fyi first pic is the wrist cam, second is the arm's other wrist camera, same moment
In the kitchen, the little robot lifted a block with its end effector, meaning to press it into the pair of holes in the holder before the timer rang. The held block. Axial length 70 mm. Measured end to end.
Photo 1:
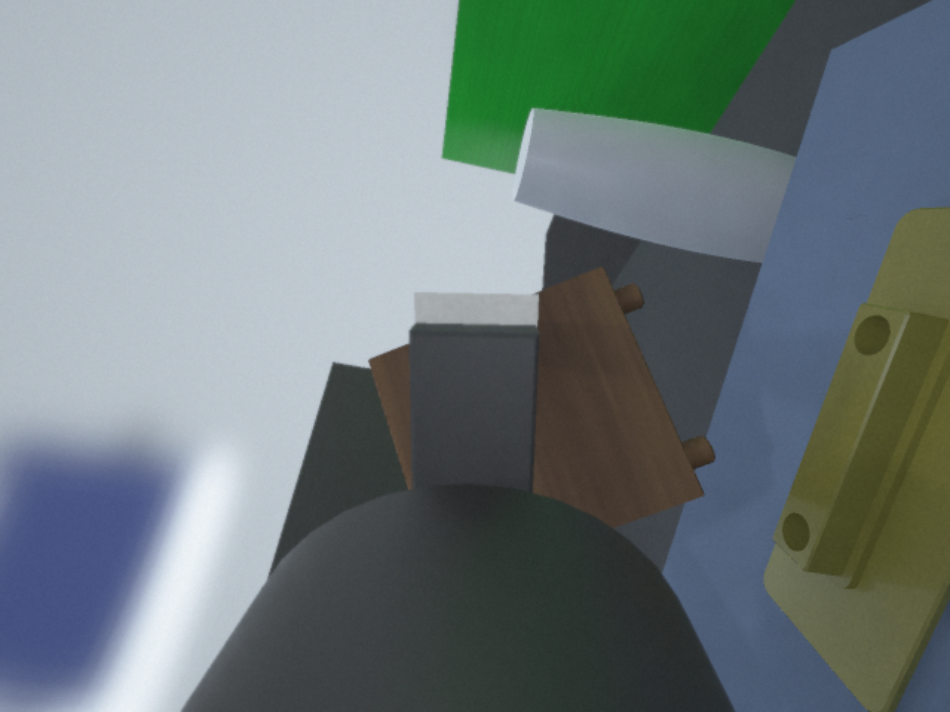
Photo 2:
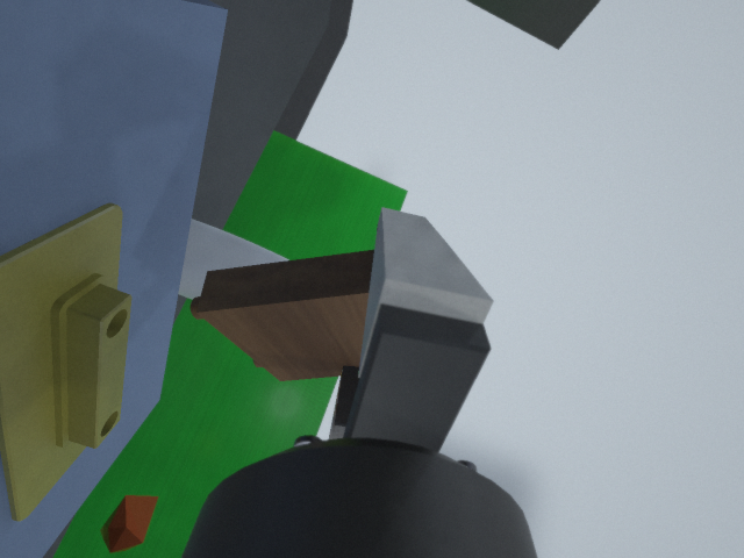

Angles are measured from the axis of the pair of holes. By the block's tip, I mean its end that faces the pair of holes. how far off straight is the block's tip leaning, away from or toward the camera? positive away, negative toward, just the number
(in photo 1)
-10°

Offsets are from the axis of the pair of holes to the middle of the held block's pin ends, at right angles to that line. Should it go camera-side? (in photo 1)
Yes.

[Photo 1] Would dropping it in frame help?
Yes

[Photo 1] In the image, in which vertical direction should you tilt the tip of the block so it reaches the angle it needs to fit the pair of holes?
Down

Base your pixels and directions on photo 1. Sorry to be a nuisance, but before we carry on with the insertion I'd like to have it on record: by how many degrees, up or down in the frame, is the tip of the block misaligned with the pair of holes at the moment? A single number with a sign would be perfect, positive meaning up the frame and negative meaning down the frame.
+31°

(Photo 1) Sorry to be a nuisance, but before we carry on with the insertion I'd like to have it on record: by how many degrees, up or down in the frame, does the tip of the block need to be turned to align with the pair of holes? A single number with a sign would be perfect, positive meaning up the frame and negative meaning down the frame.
-31°
